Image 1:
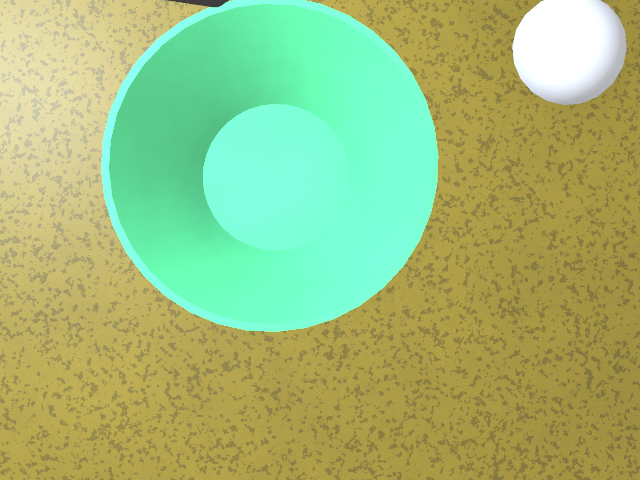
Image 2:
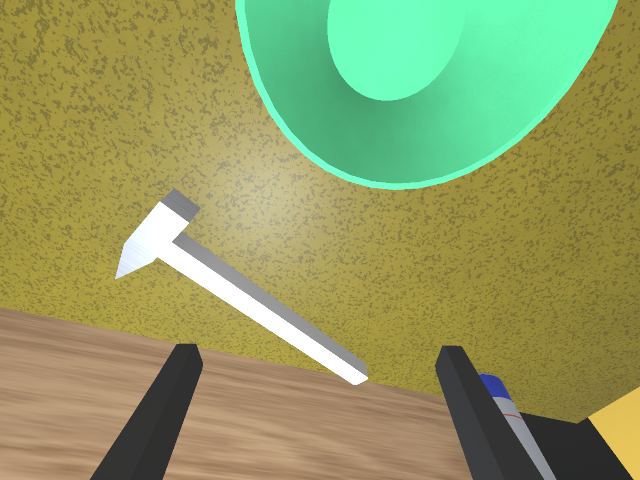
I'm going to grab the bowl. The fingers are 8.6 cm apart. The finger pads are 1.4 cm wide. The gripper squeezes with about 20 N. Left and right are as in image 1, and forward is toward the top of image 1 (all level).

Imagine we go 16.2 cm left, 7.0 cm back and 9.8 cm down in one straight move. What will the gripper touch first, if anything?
Nothing
